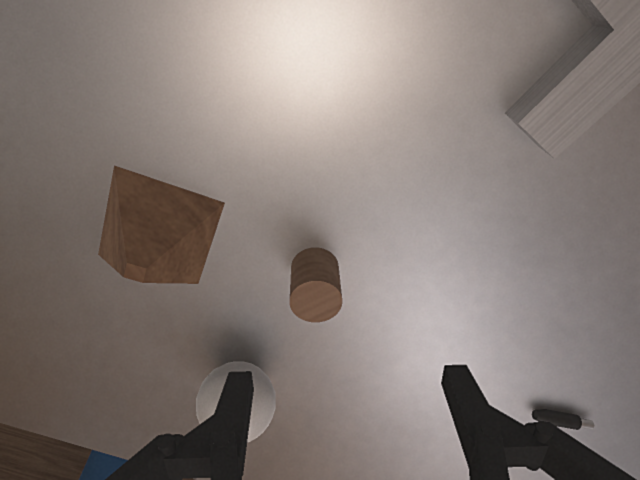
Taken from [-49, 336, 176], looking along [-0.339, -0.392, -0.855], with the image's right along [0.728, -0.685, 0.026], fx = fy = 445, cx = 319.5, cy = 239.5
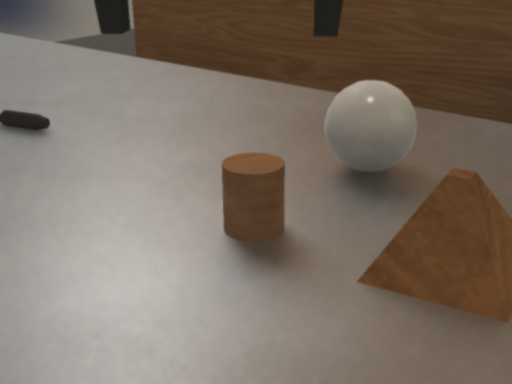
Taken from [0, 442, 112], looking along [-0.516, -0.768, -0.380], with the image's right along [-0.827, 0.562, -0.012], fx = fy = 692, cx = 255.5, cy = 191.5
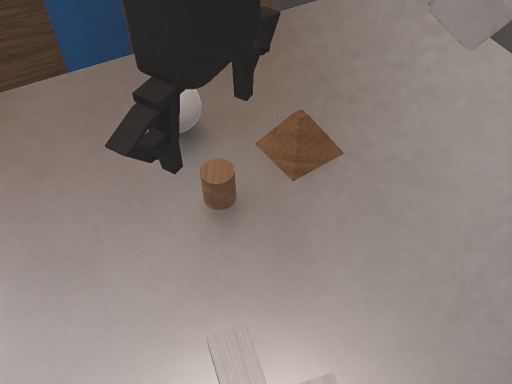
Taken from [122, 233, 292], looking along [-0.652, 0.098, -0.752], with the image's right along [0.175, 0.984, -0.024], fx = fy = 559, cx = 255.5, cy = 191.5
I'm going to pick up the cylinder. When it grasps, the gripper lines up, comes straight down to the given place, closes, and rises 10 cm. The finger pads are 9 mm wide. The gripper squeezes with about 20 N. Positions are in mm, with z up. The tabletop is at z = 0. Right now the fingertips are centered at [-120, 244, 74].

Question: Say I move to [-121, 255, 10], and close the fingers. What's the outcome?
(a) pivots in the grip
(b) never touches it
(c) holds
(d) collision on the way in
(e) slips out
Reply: e

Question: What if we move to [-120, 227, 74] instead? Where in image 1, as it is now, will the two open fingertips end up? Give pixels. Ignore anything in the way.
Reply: [289, 404] and [470, 399]

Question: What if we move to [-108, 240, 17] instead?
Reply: [291, 269] and [435, 265]
